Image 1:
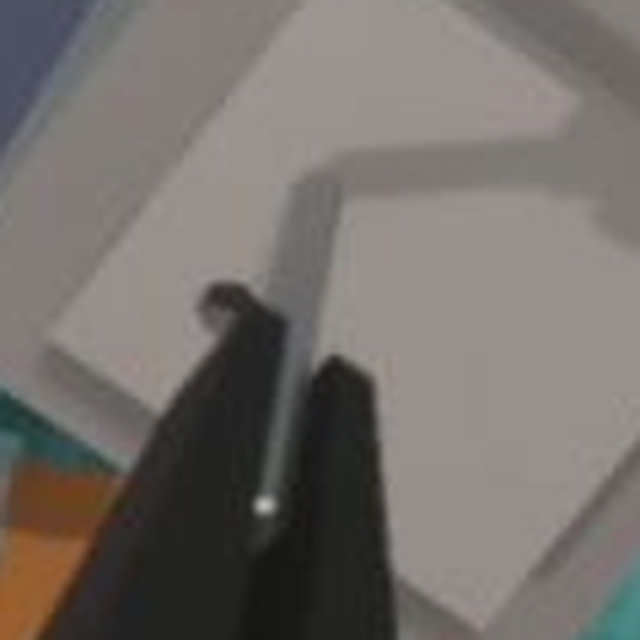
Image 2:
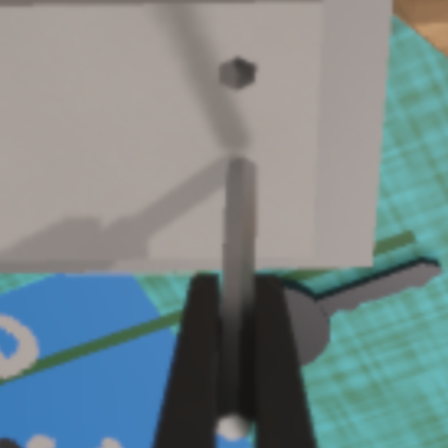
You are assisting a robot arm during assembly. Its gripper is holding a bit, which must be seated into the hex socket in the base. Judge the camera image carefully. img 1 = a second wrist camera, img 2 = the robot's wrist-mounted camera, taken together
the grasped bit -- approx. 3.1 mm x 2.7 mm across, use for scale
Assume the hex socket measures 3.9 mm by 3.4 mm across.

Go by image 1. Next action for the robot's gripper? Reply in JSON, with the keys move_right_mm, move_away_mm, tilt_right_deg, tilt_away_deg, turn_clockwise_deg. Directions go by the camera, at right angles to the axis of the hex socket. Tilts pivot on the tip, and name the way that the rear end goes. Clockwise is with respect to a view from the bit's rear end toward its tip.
{"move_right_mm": -3.4, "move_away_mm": 9.2, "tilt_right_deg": -1, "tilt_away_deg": -5, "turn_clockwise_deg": -10}
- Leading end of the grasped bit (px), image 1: (318, 190)
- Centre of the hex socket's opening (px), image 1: (227, 309)
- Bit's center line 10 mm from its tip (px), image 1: (301, 272)
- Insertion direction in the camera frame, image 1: [-0.04, -0.18, 0.98]
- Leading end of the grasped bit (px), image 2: (241, 168)
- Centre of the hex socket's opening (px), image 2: (237, 73)
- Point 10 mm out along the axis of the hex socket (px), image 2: (240, 143)
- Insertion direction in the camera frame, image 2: [-0.03, -0.63, 0.77]
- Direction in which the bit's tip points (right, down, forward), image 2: [0.02, -0.57, 0.82]
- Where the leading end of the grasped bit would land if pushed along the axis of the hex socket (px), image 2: (241, 156)
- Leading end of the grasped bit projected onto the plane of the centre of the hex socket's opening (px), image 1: (320, 179)
